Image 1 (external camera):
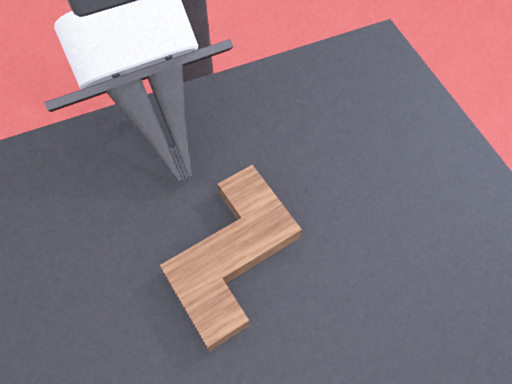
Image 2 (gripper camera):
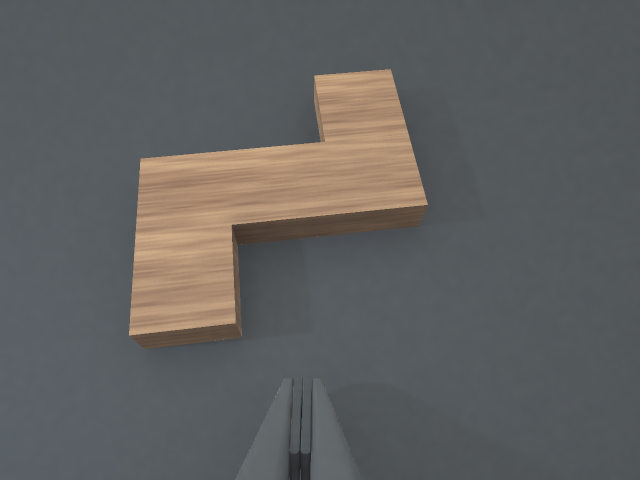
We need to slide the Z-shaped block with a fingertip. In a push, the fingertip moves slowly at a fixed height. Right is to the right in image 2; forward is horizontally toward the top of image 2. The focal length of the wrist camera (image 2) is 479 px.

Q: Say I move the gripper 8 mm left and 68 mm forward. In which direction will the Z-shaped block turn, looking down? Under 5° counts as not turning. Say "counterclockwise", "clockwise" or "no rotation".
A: no rotation
